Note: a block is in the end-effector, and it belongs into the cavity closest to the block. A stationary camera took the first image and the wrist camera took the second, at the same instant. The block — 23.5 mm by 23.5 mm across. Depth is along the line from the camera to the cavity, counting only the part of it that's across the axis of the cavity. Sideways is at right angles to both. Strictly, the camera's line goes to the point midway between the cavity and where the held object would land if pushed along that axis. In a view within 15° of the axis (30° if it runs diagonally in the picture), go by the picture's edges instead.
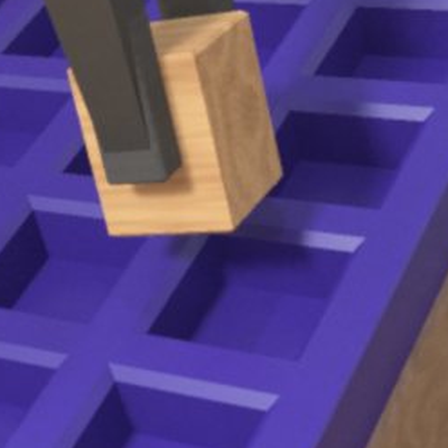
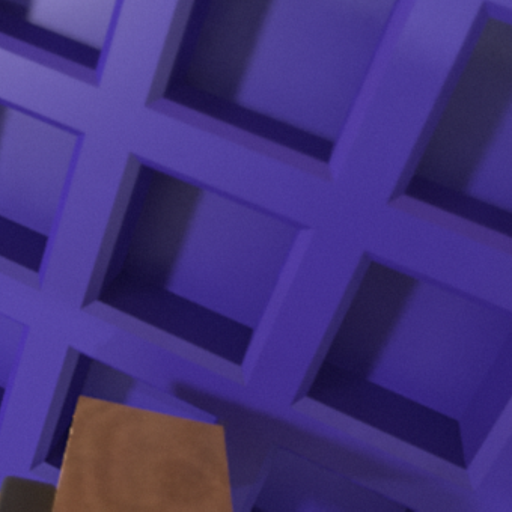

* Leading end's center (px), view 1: x=197, y=208
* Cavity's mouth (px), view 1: x=247, y=284
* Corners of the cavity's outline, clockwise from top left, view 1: x=208, y=225, x=351, y=243, x=292, y=351, x=143, y=325
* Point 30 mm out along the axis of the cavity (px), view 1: x=214, y=147
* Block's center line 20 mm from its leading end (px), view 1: x=172, y=101
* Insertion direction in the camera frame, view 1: [0.25, 0.78, 0.58]
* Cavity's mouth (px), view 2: x=123, y=448
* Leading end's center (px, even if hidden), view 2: x=135, y=470
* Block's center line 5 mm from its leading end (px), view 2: x=133, y=491
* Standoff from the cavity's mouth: 12.5 mm
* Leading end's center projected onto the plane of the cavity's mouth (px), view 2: x=158, y=422
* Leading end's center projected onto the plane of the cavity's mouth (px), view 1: x=211, y=262
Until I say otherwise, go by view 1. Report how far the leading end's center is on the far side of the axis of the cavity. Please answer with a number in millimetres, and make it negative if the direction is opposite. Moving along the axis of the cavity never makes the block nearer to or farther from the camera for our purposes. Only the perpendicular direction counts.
8.4
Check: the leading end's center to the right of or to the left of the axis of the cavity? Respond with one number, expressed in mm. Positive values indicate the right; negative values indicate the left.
-5.2
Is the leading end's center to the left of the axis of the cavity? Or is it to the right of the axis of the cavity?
Left
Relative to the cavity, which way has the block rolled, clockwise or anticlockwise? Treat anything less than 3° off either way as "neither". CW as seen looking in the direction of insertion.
Anticlockwise
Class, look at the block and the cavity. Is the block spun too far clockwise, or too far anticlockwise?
anticlockwise
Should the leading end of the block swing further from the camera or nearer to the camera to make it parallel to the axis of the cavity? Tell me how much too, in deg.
17° further
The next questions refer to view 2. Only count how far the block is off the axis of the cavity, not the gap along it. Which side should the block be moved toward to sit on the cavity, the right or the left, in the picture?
left
